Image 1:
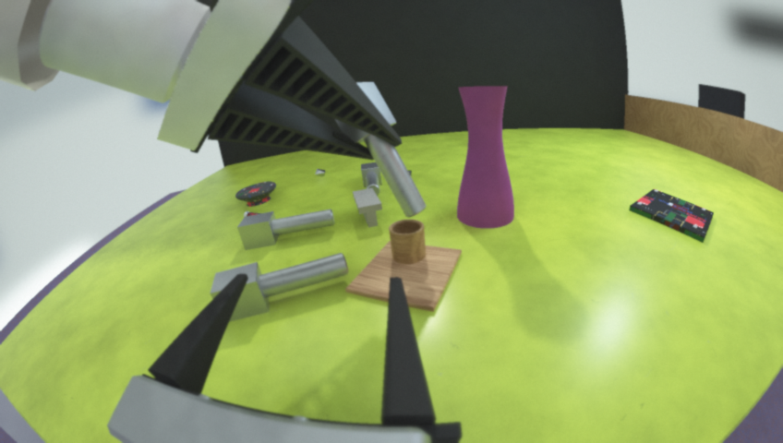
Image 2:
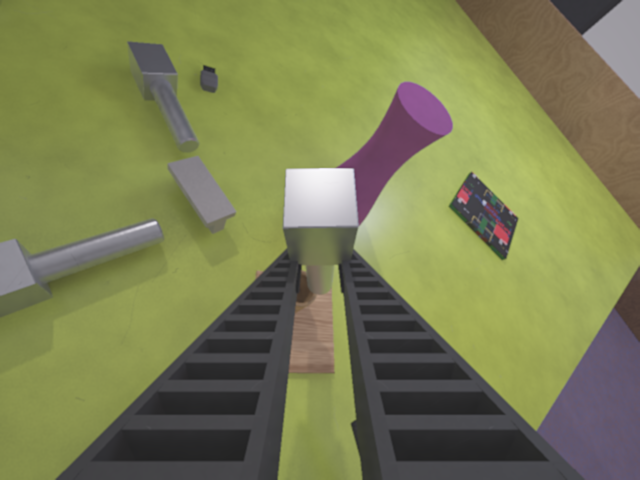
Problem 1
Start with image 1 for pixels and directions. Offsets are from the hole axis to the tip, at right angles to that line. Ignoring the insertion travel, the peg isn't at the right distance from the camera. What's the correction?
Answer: Move it farther from the camera.

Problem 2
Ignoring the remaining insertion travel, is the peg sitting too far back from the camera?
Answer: No.

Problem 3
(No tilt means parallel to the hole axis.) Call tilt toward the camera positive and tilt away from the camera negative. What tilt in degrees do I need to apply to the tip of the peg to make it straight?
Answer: -11°

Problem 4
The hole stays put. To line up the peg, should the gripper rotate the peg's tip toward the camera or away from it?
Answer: Rotate the tip 11° away from the camera.

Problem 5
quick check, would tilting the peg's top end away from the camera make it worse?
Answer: yes

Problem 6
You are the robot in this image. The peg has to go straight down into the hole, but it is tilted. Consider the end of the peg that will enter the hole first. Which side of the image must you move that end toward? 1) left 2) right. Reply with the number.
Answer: 1

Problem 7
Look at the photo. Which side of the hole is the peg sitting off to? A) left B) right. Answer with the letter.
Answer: B

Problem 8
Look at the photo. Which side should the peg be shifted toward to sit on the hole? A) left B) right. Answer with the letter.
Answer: A
